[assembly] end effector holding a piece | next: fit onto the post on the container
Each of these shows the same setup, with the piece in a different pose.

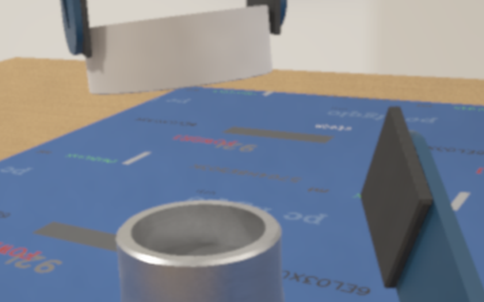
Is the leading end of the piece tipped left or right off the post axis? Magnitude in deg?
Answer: 3° right

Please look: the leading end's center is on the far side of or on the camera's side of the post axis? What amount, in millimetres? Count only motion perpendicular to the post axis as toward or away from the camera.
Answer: 7.8 mm to the far side

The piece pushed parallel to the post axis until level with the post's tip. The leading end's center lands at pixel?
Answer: [188, 219]

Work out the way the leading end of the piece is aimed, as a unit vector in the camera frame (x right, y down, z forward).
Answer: [0.12, 0.97, 0.20]

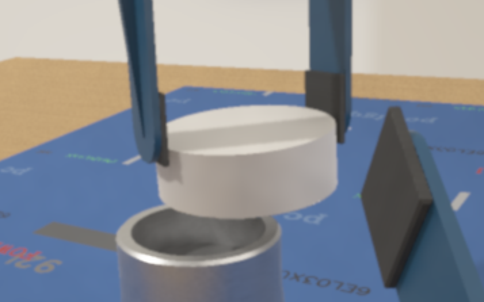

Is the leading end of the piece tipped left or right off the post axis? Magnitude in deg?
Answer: 2° right

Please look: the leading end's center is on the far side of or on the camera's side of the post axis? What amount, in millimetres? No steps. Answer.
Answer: 8.1 mm to the far side

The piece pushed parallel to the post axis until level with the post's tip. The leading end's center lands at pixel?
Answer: [247, 216]

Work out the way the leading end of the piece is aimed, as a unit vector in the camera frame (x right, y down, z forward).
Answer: [0.12, 0.94, 0.33]

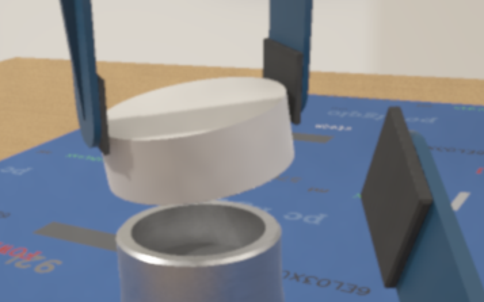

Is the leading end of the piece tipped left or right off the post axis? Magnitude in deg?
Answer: 7° right

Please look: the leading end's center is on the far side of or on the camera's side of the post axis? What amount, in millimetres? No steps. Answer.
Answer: 4.6 mm to the camera's side

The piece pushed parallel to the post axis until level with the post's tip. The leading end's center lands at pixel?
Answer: [203, 233]

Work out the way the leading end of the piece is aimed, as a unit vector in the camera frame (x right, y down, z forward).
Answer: [0.20, 0.91, 0.36]

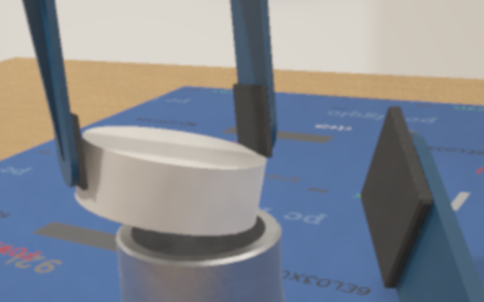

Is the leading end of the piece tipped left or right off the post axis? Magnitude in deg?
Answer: 12° left

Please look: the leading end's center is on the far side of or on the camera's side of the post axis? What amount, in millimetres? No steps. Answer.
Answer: 3.7 mm to the camera's side

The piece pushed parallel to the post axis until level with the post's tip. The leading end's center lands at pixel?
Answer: [167, 234]

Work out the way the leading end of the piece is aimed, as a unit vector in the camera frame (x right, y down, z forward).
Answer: [-0.13, 0.96, 0.24]

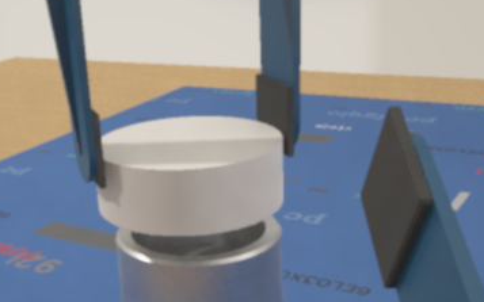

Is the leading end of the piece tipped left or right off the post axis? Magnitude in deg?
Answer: 0°

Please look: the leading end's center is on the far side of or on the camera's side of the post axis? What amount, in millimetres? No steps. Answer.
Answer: 5.0 mm to the camera's side

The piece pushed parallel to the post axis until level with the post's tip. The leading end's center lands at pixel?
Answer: [192, 234]

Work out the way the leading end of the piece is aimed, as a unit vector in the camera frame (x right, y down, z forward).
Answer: [0.08, 0.94, 0.33]

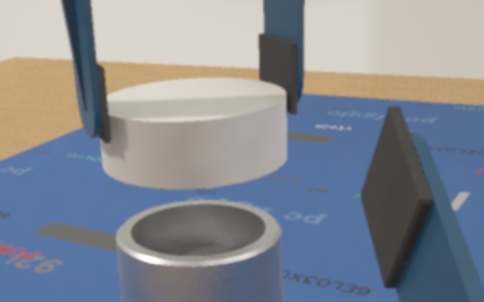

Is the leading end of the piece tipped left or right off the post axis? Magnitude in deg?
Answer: 0°

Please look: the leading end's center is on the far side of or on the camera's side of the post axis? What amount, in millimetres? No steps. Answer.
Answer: 0.0 mm

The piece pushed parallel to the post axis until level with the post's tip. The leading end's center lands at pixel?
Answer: [197, 228]

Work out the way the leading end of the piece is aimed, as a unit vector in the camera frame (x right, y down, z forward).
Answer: [0.08, 0.94, 0.33]

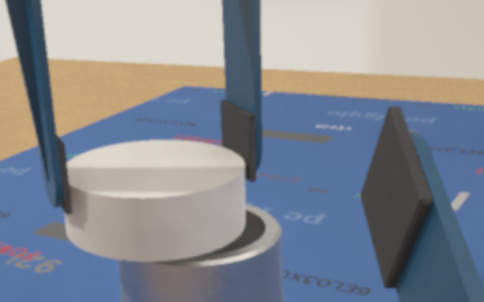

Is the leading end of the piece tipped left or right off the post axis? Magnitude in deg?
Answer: 1° left

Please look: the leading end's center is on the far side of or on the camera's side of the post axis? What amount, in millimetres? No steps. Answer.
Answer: 1.7 mm to the camera's side

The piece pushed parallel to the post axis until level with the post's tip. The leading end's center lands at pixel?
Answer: [155, 232]

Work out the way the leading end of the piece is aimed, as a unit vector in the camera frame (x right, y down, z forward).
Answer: [0.06, 0.94, 0.34]

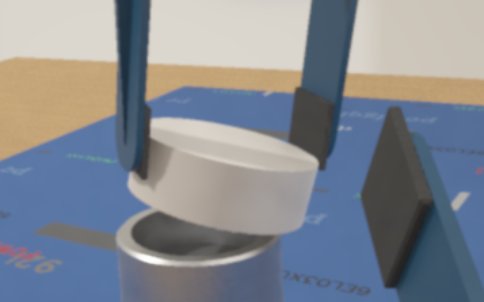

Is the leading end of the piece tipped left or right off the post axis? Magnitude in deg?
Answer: 15° left

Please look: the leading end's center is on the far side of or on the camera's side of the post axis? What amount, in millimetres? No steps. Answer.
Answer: 2.8 mm to the far side

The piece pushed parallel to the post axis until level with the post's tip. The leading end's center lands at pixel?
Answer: [215, 223]

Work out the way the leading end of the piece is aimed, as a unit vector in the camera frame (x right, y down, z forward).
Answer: [-0.19, 0.94, 0.29]
